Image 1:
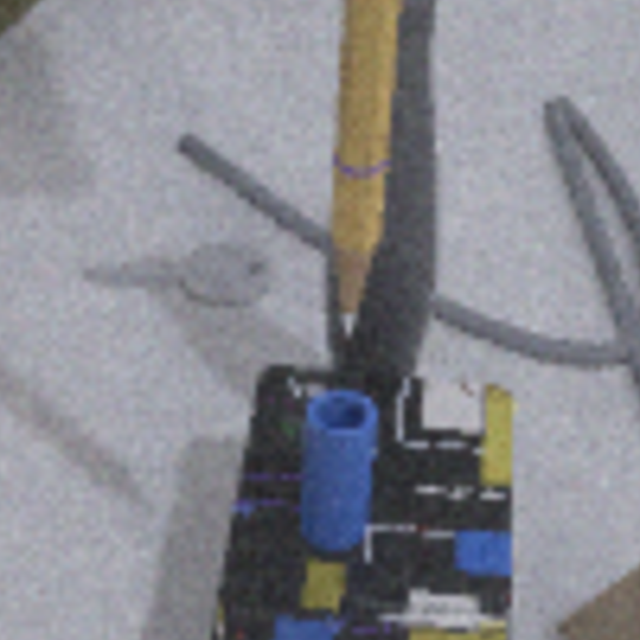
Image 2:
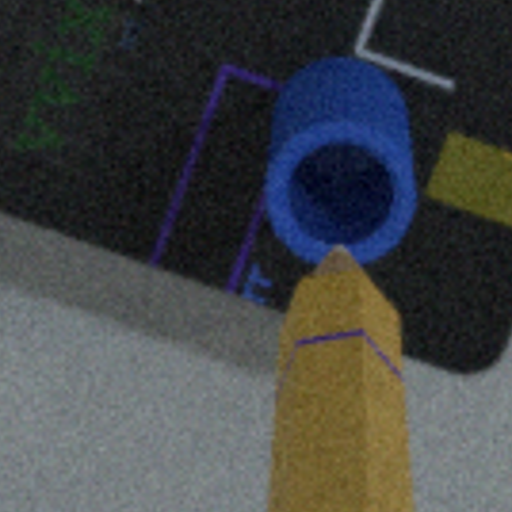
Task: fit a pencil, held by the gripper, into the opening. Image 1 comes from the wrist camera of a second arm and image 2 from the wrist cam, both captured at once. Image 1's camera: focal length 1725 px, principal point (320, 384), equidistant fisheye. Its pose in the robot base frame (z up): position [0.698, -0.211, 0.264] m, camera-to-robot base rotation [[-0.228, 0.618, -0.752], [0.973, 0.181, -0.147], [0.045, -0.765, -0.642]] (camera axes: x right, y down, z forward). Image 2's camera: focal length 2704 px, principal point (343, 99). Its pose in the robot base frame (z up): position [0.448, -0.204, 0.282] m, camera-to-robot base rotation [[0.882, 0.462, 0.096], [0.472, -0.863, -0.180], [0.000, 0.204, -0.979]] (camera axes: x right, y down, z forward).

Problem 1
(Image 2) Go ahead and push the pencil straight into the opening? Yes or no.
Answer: Yes. It's lined up and straight, so push it straight in.
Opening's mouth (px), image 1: (341, 411)
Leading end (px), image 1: (347, 333)
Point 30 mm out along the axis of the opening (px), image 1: (351, 273)
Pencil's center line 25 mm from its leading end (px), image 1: (356, 211)
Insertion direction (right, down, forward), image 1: [-0.05, 0.77, 0.64]
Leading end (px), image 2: (338, 248)
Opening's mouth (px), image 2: (340, 196)
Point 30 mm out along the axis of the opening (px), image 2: (339, 297)
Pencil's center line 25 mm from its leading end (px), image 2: (339, 345)
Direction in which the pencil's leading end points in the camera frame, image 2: [0.00, -0.20, 0.98]
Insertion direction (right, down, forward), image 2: [0.00, -0.20, 0.98]
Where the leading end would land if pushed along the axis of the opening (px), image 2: (339, 194)
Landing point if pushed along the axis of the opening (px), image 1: (342, 410)
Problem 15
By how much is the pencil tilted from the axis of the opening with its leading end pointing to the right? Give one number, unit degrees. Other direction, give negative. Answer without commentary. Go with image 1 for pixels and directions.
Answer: 0
